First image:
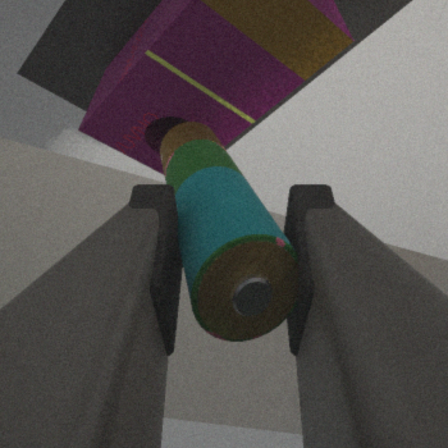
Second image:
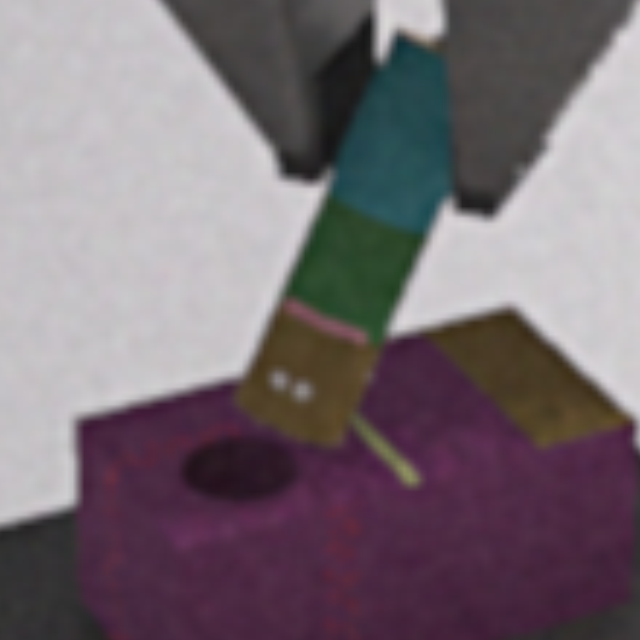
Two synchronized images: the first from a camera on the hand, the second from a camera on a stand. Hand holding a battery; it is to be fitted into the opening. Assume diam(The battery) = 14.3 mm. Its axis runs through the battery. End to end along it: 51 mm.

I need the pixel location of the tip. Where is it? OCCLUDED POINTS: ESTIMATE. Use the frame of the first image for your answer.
[189, 149]
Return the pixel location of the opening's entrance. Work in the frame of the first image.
[172, 137]
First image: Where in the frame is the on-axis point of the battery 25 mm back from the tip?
[209, 196]
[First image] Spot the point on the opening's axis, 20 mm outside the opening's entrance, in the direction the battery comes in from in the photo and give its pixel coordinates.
[161, 202]
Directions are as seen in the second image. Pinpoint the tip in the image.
[285, 421]
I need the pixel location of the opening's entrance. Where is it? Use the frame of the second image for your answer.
[239, 468]
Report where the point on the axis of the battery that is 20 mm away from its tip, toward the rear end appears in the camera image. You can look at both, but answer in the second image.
[350, 274]
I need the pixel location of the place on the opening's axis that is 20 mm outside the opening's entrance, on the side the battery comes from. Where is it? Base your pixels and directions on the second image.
[236, 329]
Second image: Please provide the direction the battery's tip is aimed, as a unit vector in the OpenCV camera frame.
[-0.39, 0.91, 0.18]
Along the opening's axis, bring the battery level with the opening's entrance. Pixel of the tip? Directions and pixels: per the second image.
[286, 466]
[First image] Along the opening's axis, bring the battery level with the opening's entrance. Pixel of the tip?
[191, 130]
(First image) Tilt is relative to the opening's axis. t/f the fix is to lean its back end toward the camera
false
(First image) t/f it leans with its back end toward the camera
true
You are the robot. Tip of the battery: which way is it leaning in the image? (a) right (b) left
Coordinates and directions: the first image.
b
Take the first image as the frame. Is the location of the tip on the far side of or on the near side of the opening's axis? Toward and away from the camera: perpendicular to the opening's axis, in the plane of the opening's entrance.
near side
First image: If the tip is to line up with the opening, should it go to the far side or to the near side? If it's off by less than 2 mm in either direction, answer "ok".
far side
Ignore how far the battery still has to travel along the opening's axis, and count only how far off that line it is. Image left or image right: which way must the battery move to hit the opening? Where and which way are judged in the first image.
Image left
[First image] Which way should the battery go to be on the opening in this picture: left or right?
left
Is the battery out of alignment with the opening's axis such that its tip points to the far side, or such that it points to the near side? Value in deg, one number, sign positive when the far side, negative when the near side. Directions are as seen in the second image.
-19
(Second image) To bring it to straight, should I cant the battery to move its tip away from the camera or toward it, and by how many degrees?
Tip away from the camera, 19°
